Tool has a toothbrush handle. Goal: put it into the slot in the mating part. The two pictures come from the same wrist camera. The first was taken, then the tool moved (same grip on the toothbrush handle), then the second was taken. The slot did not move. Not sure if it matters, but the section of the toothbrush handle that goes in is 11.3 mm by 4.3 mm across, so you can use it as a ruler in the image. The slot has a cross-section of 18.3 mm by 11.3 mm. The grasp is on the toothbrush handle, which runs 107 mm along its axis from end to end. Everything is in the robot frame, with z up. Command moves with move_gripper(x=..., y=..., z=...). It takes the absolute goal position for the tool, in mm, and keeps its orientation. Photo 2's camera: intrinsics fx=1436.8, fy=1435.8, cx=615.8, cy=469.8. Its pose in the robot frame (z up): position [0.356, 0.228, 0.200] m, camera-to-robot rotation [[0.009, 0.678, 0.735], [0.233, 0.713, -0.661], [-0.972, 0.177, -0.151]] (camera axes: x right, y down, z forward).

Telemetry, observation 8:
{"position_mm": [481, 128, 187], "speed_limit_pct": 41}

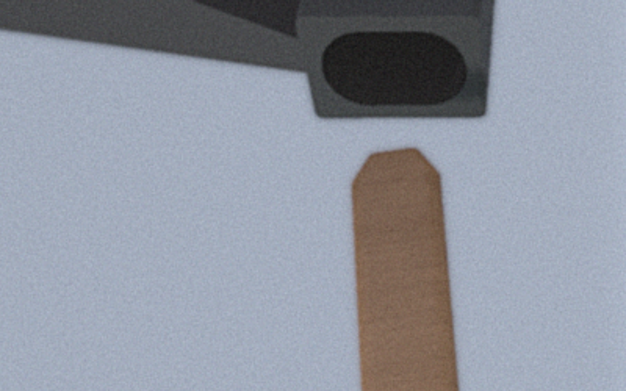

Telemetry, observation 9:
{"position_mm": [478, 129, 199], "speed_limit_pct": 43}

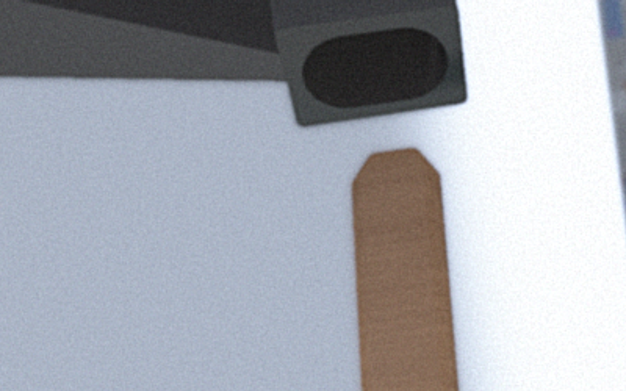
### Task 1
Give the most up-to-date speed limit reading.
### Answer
43%

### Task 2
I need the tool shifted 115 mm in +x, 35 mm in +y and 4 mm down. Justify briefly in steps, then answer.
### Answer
Now at [478, 129, 199]
Move by [115, 35, -4]
x: 478 + 115 = 593
y: 129 + 35 = 164
z: 199 - 4 = 195
So: move_gripper(x=593, y=164, z=195)
